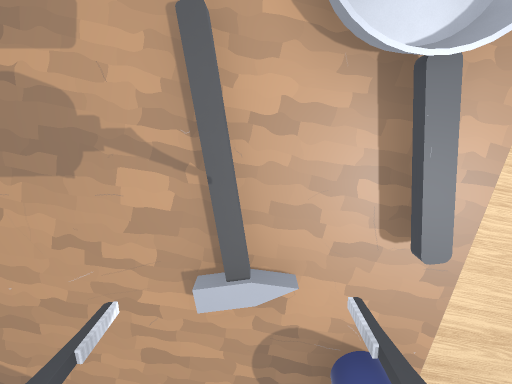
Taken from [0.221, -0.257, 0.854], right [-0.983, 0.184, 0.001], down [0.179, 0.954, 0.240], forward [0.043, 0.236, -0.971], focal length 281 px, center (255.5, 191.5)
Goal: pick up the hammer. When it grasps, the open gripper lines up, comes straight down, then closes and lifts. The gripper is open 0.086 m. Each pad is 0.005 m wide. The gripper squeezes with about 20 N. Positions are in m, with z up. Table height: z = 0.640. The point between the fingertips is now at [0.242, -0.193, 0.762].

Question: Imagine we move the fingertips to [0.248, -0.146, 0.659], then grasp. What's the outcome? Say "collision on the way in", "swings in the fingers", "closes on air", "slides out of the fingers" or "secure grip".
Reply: closes on air
